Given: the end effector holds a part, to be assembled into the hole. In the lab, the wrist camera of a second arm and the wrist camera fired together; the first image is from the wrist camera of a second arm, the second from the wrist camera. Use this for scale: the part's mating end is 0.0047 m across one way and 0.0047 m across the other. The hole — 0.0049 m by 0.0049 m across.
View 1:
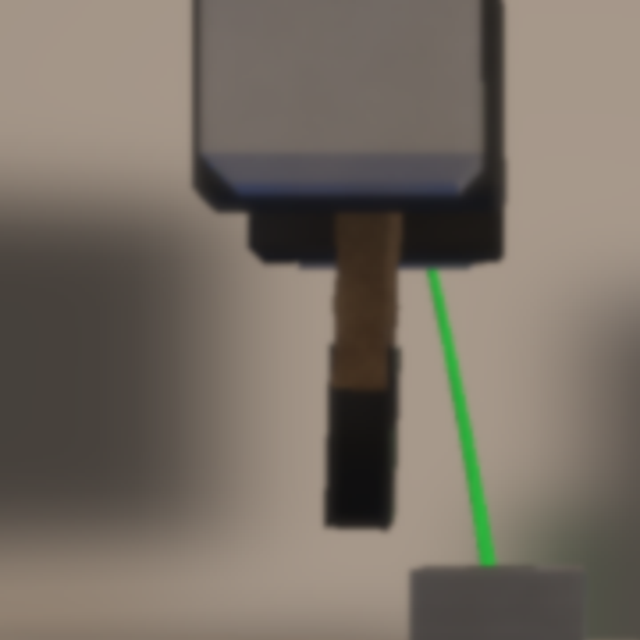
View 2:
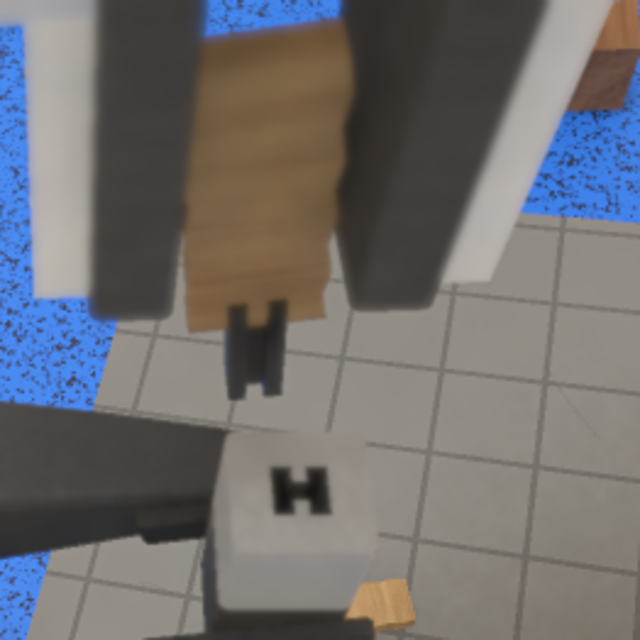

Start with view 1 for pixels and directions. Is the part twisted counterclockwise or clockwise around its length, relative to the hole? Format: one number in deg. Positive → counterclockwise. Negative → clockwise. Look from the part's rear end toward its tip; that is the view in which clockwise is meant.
2.7

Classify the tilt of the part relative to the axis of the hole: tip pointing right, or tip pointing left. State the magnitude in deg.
2.0 degrees left

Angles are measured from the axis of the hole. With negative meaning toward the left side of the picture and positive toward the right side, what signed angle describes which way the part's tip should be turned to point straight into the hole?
+2.0°

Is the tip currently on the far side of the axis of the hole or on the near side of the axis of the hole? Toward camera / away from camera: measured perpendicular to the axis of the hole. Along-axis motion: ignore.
near side

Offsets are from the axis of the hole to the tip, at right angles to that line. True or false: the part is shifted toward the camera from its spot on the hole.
True

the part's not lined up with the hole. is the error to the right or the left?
to the left

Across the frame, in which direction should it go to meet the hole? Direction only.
right

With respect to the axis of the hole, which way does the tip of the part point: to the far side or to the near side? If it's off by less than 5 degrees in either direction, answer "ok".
far side
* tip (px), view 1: (360, 525)
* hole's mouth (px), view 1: (500, 568)
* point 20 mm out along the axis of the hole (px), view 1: (500, 302)
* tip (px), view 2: (252, 377)
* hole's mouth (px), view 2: (300, 490)
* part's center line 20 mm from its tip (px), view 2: (256, 225)
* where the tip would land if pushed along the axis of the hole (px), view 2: (247, 398)
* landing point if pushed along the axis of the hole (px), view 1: (359, 569)
